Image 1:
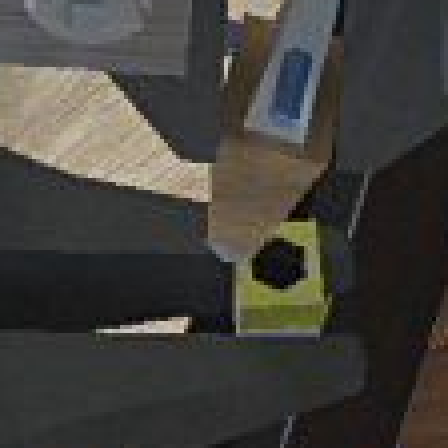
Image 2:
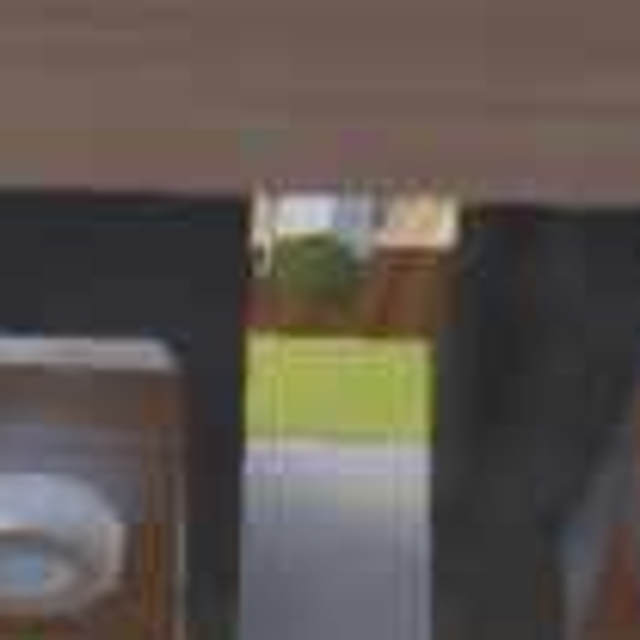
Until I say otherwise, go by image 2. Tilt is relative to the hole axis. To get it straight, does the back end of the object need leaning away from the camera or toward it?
Toward the camera

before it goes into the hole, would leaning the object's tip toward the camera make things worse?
yes

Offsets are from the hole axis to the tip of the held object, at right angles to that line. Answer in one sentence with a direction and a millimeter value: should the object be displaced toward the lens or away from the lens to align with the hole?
It should be displaced 4.4 mm away from the lens.

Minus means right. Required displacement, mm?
-1.0 mm

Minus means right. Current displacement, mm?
1.0 mm

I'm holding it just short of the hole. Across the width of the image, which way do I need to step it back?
To the right.
